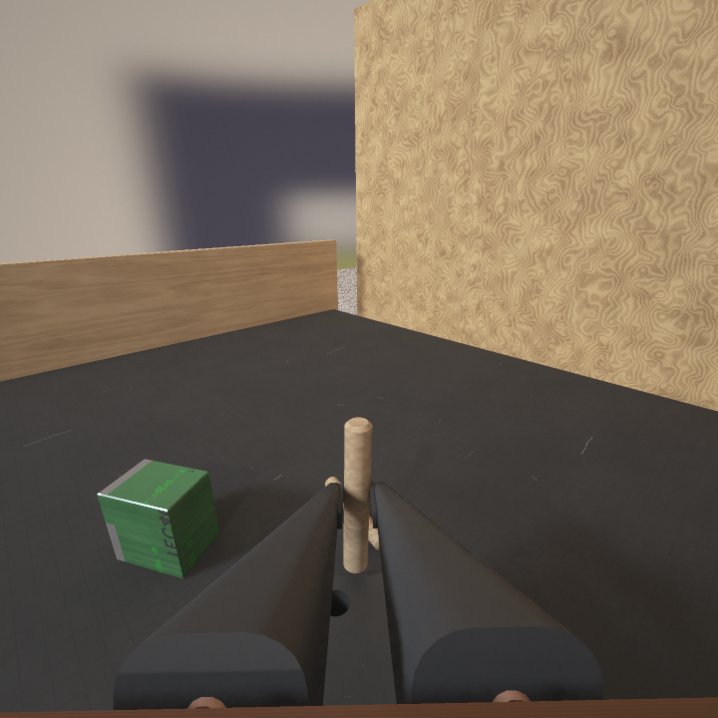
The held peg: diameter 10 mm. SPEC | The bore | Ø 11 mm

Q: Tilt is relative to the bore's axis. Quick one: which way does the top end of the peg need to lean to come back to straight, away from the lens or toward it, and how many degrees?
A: Toward the lens, 2°
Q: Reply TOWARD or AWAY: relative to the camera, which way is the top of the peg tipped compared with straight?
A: AWAY
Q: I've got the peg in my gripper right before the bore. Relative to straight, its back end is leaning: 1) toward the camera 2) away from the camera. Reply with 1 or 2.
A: 2
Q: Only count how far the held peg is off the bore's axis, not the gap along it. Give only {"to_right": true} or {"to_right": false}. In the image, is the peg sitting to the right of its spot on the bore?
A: {"to_right": true}
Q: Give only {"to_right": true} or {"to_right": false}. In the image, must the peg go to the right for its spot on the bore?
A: {"to_right": false}
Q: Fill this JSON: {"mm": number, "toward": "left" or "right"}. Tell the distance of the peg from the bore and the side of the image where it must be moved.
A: {"mm": 8.2, "toward": "left"}
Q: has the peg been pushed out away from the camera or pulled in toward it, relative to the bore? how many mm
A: pushed out away from the camera, 13.4 mm
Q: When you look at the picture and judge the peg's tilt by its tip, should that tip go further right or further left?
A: The tip should go further right.
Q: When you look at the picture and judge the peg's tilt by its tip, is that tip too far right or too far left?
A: The tip is too far left.
